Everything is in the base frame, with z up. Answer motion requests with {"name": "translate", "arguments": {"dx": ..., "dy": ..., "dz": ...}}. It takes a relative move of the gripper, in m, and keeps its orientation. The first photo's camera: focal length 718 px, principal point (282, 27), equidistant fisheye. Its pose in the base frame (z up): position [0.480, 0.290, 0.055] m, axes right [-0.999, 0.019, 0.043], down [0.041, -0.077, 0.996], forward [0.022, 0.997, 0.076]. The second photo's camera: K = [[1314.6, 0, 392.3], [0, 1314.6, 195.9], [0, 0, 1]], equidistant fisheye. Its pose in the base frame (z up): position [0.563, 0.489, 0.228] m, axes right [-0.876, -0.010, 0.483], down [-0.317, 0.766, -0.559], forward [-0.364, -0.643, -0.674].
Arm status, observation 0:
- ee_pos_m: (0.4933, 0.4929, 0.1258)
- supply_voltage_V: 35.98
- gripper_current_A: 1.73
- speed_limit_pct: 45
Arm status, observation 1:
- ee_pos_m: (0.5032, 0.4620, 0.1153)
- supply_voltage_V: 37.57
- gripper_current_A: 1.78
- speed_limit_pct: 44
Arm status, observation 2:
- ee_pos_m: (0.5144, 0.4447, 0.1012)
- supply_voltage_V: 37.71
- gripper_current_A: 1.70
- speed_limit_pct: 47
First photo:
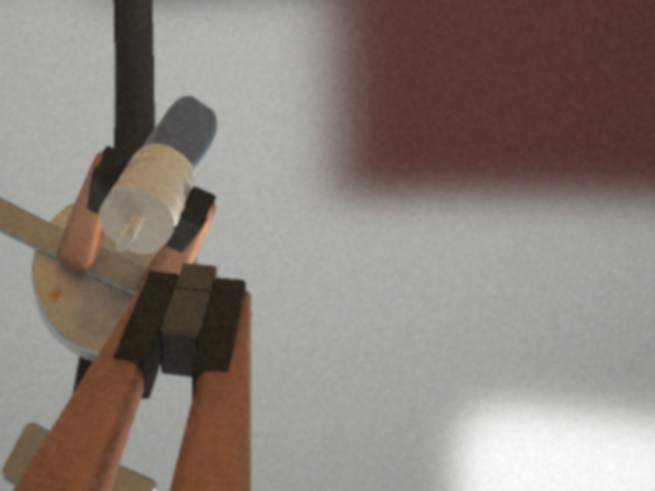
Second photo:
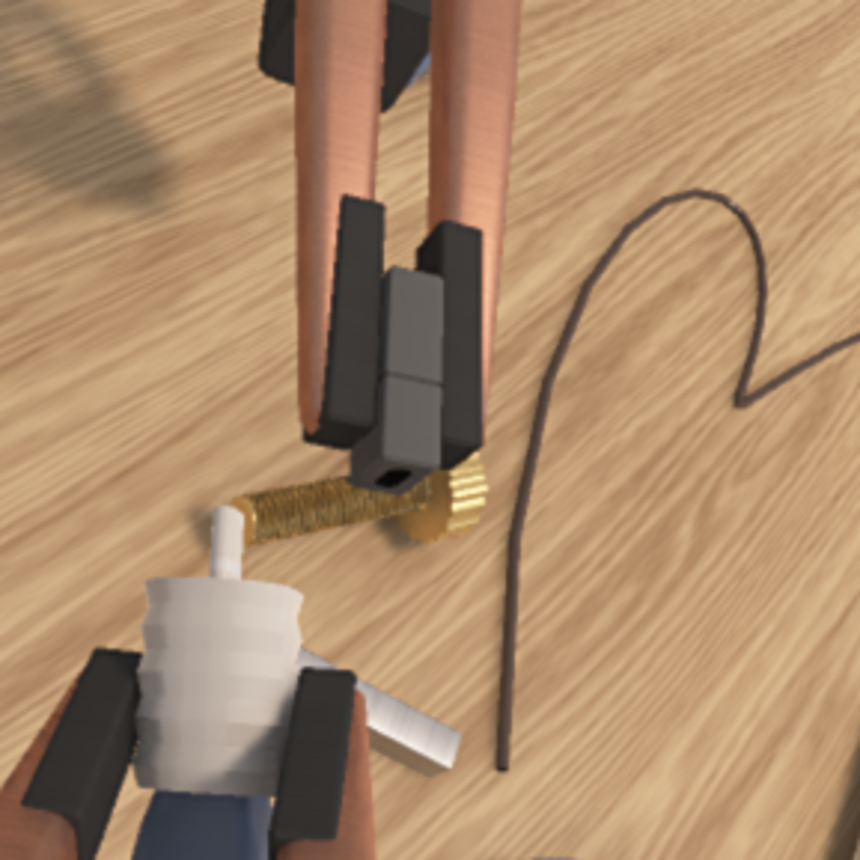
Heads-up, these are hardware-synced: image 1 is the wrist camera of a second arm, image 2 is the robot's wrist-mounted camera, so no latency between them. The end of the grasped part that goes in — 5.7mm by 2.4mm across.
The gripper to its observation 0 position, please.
{"name": "translate", "arguments": {"dx": -0.0211, "dy": 0.0482, "dz": 0.0246}}
